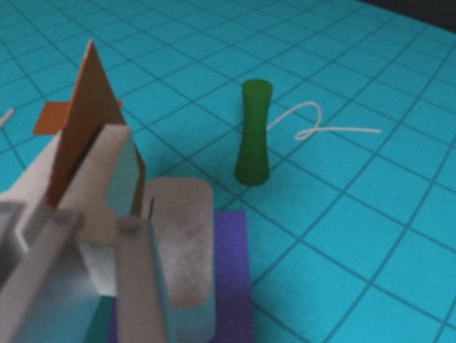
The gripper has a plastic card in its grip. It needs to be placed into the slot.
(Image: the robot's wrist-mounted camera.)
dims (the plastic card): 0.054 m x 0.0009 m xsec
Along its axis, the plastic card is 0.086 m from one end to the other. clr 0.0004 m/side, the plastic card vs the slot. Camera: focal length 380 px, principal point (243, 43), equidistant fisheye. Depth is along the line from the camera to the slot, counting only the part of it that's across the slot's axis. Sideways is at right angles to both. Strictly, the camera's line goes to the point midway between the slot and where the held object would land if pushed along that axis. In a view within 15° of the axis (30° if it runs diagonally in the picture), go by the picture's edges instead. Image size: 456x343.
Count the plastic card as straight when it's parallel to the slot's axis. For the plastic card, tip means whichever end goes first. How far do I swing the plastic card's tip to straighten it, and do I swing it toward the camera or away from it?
15°, toward the camera
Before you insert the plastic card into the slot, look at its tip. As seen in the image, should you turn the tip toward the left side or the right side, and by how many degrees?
The left side, 8 degrees
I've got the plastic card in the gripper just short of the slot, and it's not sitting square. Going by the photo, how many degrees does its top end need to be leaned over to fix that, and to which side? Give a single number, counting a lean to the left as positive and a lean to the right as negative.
-8°
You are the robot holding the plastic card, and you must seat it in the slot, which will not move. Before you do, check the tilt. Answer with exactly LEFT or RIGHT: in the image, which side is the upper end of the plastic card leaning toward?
LEFT
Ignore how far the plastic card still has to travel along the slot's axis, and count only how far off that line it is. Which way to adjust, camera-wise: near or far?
Far.
